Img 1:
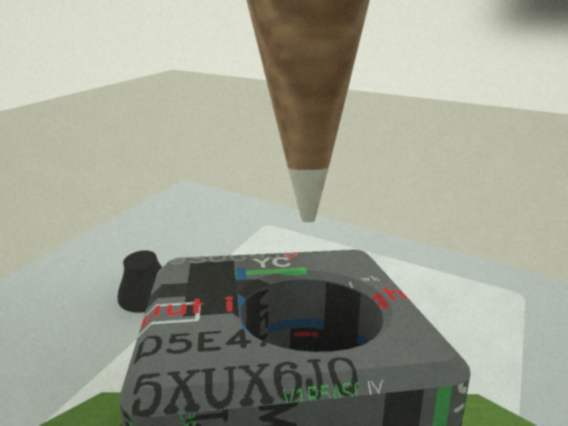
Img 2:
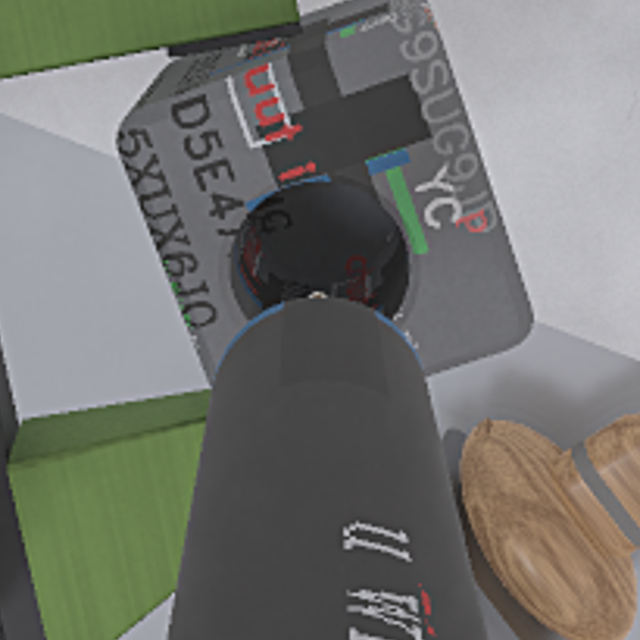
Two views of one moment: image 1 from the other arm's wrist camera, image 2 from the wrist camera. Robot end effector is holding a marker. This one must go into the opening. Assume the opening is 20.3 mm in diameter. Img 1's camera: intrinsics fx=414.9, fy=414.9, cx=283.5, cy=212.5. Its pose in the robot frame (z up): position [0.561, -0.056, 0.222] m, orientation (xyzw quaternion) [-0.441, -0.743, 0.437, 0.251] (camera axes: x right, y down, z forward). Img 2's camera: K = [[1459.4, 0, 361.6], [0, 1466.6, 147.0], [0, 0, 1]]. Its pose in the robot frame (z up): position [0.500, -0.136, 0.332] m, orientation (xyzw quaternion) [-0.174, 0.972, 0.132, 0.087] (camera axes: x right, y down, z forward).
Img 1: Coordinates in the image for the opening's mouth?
[311, 303]
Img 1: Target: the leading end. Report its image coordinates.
[308, 220]
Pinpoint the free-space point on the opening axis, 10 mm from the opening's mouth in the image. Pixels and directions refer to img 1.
[313, 238]
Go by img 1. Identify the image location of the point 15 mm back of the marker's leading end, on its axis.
[308, 105]
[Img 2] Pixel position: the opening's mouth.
[319, 272]
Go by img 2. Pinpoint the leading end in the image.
[317, 300]
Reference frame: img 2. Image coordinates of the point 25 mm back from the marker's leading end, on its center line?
[319, 384]
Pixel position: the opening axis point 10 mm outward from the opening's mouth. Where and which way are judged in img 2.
[316, 301]
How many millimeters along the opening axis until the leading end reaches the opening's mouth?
12.4 mm
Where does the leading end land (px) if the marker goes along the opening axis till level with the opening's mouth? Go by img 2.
[320, 264]
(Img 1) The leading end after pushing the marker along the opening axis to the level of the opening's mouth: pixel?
[305, 302]
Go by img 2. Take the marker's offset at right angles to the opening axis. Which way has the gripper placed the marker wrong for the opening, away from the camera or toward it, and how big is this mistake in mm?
Toward the camera, 0.9 mm.
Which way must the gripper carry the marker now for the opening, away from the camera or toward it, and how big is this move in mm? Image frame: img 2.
Away from the camera, 0.9 mm.
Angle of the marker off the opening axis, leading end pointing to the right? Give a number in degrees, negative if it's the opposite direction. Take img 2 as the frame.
-2
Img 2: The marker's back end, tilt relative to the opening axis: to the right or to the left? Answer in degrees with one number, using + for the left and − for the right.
-2
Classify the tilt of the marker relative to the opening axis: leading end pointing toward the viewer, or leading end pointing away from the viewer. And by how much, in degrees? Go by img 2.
Away, 2°
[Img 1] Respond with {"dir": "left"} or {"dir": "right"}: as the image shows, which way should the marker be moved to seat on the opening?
{"dir": "right"}
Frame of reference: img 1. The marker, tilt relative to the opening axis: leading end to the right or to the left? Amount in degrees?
Right, 2°
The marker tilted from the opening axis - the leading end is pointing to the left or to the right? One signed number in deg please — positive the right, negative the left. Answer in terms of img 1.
2
